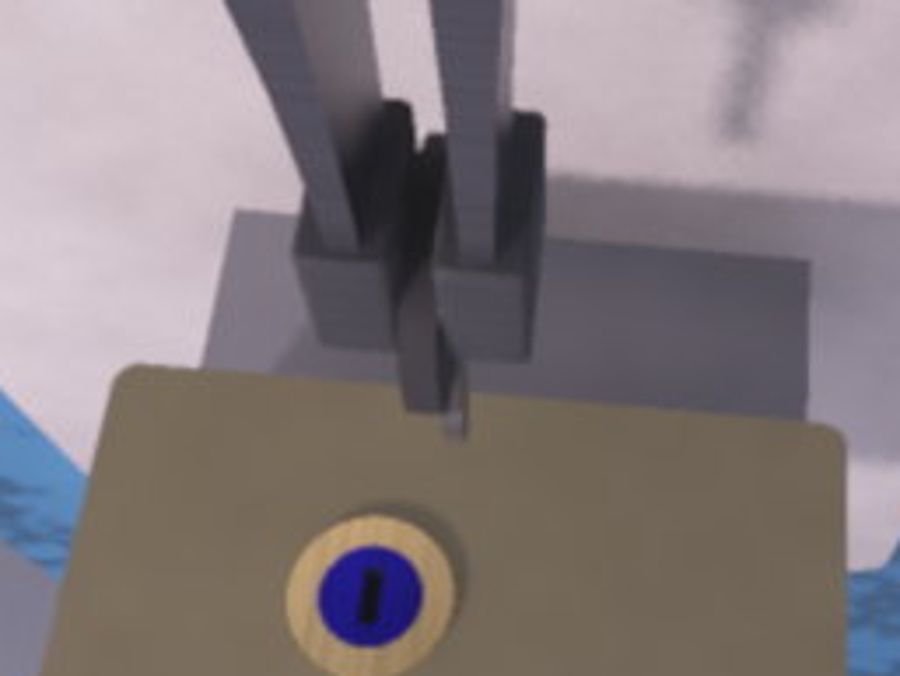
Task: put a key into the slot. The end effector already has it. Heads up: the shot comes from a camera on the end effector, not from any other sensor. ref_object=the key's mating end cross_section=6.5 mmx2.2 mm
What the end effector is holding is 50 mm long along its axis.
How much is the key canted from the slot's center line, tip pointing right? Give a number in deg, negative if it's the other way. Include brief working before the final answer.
Tip at (458, 434)
30 mm back along its center line: (443, 316)
If it were straight, that would be at (442, 315)
The difference has a component of 0.5 px right
At about 10.7 px/mm, that's 0.5 / 10.7 = 0.0 mm
Its back end leans asin(0.0 / 30) = 0° that way
Answer: 0
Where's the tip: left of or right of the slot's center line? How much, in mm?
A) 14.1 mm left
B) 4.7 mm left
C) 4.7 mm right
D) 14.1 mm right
D
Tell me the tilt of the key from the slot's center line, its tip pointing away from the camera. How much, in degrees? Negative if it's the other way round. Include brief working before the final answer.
Tip at (458, 434)
30 mm back along its center line: (443, 316)
If it were straight, that would be at (442, 315)
The difference has a component of 0.6 px closer to the camera
At about 9.55 px/mm, that's 0.6 / 9.55 = 0.1 mm
Its back end leans asin(0.1 / 30) = 0° that way
Answer: 0
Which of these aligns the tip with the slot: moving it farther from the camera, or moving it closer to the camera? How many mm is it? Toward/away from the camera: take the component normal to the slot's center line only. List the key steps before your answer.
Tip at (458, 434), slot at (370, 596)
Gap along the axis ≈ 14.7 mm
Pushed straight in, it lands at (464, 479)
Its miss has a component of 89.4 px farther from the camera
Scale that way ≈ 7.92 px/mm
Offset = 89.4 / 7.92 = 11.3 mm
Answer: Closer, 11.3 mm
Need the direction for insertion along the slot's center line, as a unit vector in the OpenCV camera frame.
[-0.04, 0.42, 0.91]
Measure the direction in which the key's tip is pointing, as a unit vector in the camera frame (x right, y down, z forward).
[-0.05, 0.42, 0.91]
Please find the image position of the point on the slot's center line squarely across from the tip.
(356, 559)
